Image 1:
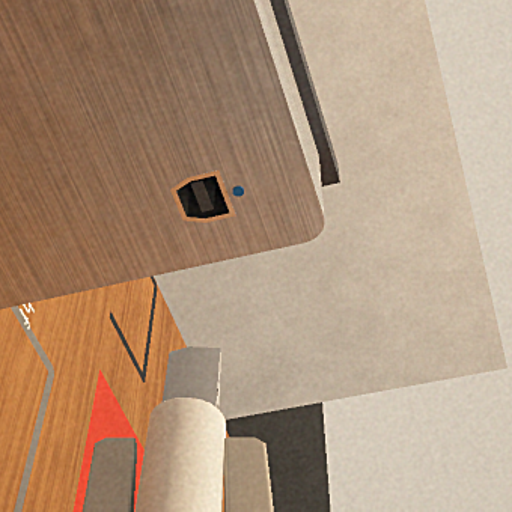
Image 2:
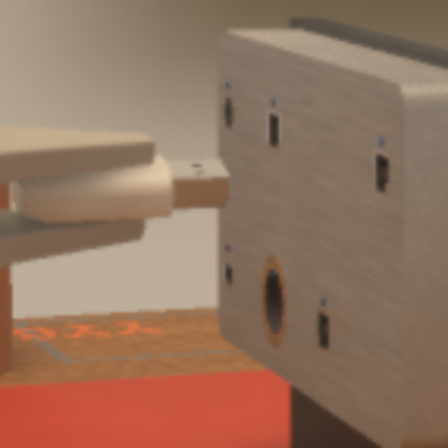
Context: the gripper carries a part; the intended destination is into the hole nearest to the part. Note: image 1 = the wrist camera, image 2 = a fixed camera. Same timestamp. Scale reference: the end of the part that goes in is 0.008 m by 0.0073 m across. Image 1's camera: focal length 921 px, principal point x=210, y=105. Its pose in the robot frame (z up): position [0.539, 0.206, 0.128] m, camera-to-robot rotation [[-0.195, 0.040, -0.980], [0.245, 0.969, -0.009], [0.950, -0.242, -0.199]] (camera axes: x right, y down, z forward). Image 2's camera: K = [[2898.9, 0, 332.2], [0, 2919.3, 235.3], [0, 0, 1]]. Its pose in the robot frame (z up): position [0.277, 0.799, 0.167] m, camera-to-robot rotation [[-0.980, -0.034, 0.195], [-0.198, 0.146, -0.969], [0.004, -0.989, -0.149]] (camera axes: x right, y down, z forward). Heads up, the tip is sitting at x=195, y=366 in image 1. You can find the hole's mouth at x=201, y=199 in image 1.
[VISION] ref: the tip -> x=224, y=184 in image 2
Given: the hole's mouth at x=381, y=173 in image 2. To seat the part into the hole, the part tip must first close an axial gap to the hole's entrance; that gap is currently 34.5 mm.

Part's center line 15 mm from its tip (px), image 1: x=185, y=451
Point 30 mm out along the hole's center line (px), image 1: x=189, y=320
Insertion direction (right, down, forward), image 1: [0.05, -0.50, 0.86]
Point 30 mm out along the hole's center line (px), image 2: x=240, y=179
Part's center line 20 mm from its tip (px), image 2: x=126, y=188
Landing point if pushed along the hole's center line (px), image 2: x=389, y=178
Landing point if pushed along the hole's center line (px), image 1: x=208, y=220
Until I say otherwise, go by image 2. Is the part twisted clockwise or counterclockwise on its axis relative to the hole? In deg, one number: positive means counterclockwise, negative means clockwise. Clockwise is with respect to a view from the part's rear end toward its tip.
-18
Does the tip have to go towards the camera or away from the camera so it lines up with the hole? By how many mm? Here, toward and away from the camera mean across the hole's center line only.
4.6 mm away
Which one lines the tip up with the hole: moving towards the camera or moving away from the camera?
Away
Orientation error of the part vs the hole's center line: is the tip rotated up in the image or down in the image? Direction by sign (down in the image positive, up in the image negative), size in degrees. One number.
0
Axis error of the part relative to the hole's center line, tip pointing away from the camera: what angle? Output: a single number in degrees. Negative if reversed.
-1
